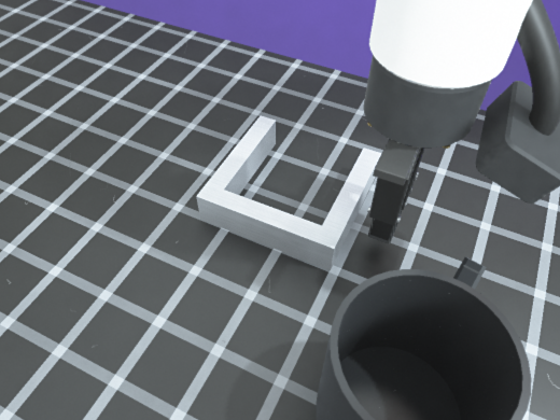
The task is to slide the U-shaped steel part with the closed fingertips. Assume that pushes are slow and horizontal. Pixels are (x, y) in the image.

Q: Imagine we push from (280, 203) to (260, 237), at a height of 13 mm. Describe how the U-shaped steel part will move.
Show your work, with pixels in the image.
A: In the image, it goes mostly down.
The center of mass is at (285, 196).
The push's line passes through the center of mass.
Pushing down, through the center of mass, slides it with almost no turn.
Answer: It slides along with almost no turn.
